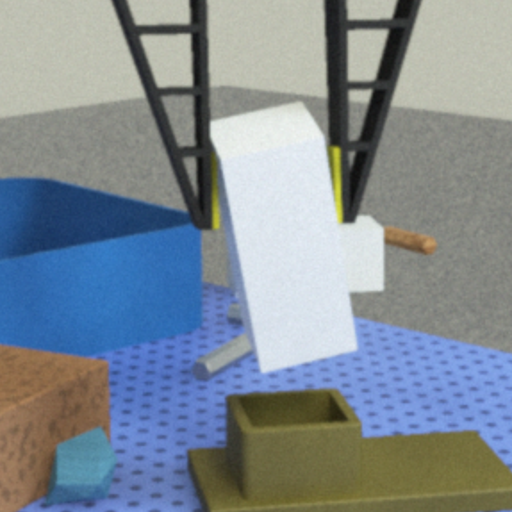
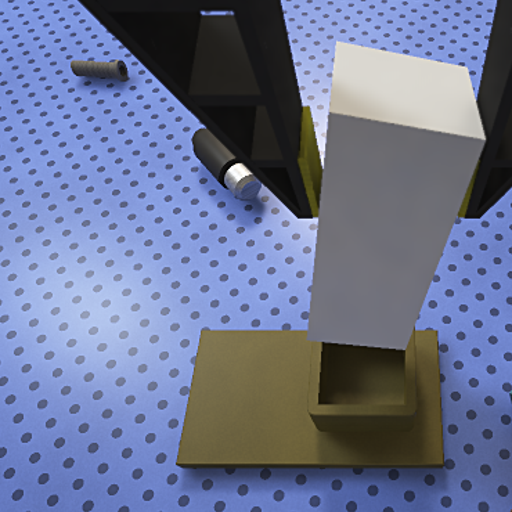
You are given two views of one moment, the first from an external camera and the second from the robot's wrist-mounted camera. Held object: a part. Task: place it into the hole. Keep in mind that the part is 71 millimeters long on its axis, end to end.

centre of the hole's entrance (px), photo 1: [292, 408]
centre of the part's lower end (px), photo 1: [299, 338]
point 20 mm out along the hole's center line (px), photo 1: [291, 348]
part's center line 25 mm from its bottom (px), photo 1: [286, 268]
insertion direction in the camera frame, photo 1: [0.01, 0.97, 0.24]
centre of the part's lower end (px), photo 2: [357, 307]
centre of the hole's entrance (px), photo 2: [363, 363]
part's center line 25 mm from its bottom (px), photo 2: [370, 250]
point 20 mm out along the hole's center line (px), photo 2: [360, 340]
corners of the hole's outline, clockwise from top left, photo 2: [323, 325], [404, 325], [406, 404], [317, 404]
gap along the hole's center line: 0.026 m
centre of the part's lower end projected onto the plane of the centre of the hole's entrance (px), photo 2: [361, 341]
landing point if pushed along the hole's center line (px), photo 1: [299, 417]
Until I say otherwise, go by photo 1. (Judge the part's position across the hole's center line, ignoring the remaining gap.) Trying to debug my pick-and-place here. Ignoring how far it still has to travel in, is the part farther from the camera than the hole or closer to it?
Closer
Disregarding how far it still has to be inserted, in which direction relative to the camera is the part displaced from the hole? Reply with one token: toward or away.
toward
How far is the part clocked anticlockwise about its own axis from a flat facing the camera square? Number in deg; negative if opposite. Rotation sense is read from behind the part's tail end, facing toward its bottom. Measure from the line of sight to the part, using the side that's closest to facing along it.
+7.2
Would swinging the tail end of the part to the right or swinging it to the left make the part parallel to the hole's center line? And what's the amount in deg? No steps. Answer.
8.7° right
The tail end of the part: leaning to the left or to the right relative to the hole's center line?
left
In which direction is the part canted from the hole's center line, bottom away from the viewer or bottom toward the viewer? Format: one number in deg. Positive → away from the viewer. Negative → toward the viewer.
+13.4
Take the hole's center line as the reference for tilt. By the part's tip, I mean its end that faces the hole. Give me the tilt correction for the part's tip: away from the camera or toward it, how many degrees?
Toward the camera, 13.4°
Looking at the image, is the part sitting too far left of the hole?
No
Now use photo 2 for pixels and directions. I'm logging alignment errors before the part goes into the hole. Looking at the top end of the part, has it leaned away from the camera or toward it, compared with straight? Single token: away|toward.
away
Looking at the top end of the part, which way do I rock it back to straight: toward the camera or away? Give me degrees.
Toward the camera, 9.9°
